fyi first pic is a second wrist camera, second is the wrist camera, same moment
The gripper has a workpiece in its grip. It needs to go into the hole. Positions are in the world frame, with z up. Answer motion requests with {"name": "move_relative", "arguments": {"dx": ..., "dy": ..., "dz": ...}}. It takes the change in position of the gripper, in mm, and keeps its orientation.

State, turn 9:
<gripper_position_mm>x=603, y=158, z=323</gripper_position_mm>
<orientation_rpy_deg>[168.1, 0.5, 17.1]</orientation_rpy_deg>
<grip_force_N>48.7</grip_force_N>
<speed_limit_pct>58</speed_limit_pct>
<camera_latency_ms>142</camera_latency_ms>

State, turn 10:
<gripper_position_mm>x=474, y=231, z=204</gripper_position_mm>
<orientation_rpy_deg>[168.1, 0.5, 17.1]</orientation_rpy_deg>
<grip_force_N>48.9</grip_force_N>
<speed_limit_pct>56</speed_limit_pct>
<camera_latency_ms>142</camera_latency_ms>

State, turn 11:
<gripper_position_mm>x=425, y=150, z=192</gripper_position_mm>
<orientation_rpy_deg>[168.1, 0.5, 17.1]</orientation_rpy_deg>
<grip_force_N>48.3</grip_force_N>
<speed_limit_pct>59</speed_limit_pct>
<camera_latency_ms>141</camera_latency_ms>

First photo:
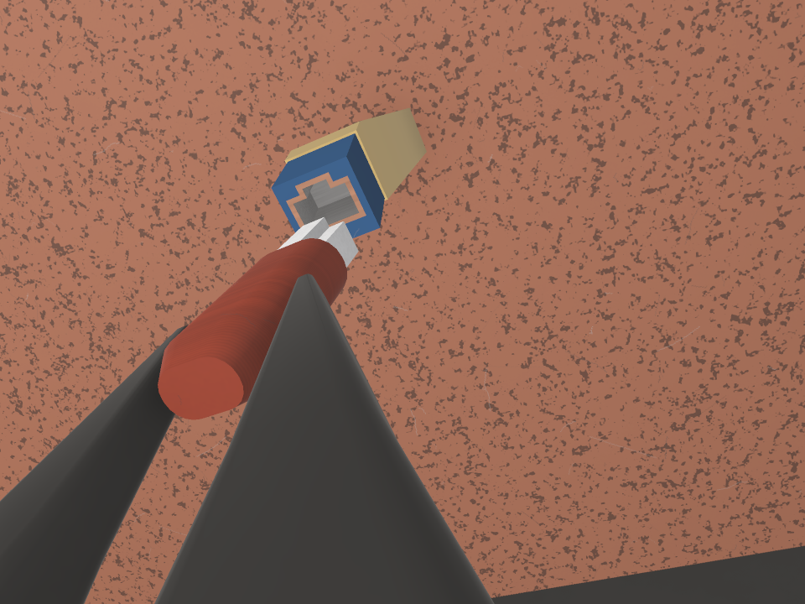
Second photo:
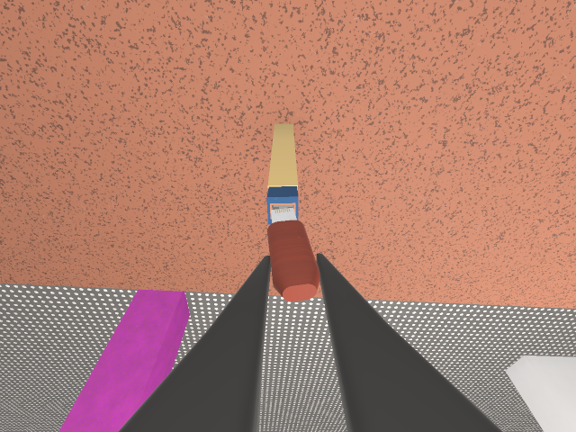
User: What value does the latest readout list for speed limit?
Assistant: 59%
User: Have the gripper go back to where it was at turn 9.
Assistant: {"name": "move_relative", "arguments": {"dx": 178, "dy": 8, "dz": 131}}
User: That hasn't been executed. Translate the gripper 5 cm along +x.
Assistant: {"name": "move_relative", "arguments": {"dx": 50, "dy": 0, "dz": 0}}
